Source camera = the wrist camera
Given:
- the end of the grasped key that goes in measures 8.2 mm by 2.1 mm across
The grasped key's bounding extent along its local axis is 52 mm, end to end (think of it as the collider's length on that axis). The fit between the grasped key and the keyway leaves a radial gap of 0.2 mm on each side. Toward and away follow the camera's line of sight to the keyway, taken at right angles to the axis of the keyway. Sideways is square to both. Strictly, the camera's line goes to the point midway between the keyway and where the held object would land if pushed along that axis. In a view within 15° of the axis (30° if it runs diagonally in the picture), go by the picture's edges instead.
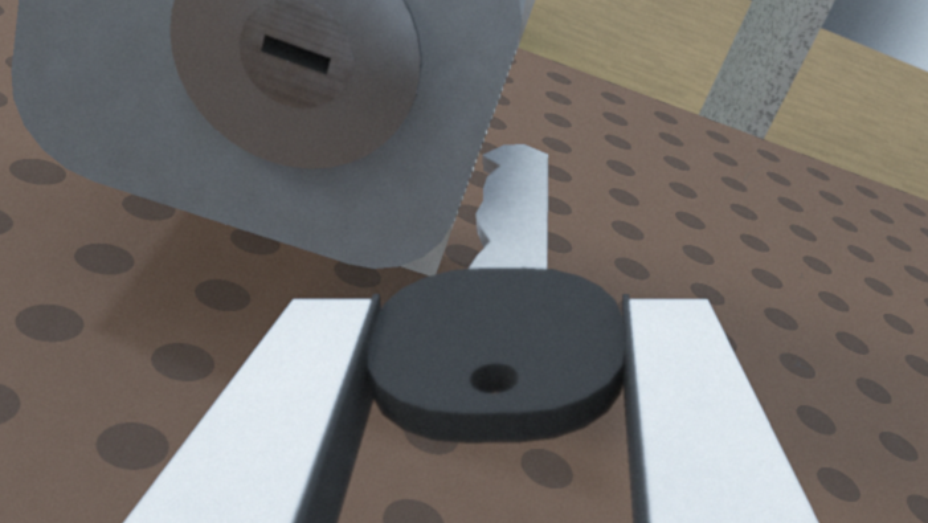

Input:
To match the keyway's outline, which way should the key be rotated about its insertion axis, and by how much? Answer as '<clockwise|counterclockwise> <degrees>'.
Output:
clockwise 21
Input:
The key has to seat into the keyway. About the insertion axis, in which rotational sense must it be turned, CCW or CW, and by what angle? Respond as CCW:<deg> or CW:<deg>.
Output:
CW:21
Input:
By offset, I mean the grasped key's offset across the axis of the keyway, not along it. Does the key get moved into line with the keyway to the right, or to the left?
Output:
left
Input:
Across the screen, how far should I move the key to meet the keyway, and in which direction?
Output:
29.1 mm to the left
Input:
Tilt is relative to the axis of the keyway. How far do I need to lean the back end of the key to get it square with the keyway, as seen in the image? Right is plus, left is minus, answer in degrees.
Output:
-2°
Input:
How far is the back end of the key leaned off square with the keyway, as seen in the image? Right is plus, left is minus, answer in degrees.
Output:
2°
